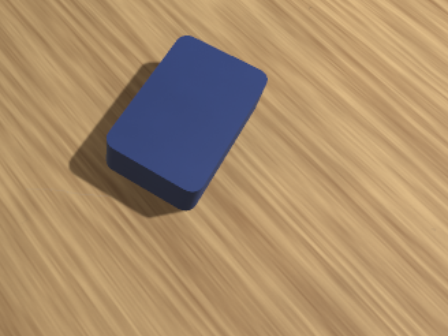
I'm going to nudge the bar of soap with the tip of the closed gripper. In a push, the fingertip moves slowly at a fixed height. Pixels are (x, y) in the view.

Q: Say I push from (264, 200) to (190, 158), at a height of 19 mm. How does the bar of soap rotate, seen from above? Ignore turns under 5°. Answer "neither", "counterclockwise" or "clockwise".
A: clockwise

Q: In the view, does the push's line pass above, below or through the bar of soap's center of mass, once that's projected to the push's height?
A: Below it
